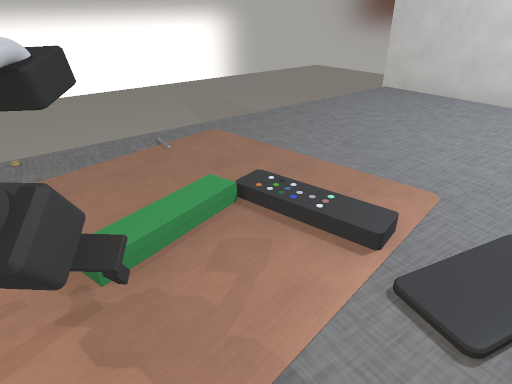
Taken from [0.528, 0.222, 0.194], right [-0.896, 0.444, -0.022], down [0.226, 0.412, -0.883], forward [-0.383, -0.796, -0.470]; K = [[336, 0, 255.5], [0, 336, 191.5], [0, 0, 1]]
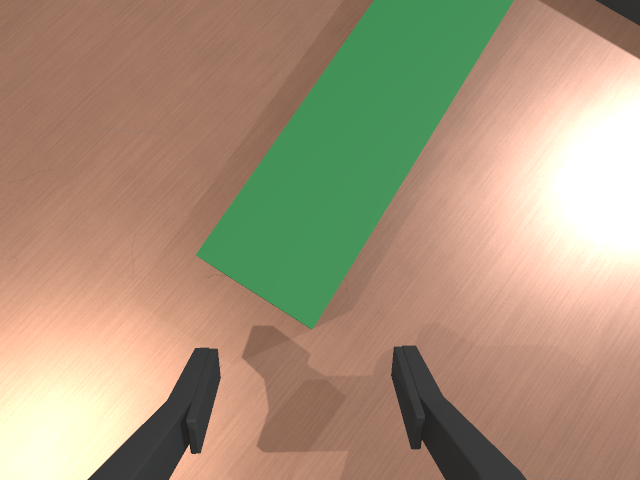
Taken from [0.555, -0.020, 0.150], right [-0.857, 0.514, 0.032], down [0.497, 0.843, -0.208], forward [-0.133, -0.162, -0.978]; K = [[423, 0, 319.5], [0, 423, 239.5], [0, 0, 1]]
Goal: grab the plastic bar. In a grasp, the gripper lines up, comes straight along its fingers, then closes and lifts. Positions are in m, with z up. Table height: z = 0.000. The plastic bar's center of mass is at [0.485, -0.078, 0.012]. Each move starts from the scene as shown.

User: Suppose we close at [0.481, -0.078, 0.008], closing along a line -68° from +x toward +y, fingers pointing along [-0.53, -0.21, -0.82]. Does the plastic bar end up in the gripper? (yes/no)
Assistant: yes

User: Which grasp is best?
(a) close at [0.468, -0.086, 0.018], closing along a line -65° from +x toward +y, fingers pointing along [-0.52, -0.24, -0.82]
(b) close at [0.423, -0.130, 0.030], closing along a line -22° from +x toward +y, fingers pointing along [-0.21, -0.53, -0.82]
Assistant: (a)

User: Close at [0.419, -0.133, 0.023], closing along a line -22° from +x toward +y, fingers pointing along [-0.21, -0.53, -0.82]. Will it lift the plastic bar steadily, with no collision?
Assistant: No

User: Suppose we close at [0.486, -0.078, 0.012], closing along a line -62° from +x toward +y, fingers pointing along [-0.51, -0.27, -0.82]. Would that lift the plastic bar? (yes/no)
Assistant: yes

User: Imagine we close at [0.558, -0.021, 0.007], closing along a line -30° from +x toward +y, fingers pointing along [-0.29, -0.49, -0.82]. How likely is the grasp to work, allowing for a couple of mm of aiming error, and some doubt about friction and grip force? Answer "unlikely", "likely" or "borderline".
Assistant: unlikely

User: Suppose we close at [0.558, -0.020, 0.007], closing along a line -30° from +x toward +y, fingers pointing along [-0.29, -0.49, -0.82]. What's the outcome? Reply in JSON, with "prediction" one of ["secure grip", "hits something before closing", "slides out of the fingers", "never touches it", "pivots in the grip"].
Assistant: {"prediction": "slides out of the fingers"}

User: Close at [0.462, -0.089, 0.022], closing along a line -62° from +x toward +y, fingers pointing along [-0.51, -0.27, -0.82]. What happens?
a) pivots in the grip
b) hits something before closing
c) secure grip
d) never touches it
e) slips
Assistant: c

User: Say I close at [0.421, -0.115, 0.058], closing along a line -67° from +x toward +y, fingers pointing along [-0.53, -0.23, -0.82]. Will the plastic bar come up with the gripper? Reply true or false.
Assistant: false

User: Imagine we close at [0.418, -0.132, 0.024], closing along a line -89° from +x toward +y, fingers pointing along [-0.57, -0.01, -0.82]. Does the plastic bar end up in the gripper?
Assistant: No.

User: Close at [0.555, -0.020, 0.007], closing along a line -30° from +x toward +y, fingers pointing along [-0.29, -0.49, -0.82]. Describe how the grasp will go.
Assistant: It slips out as the fingers close.
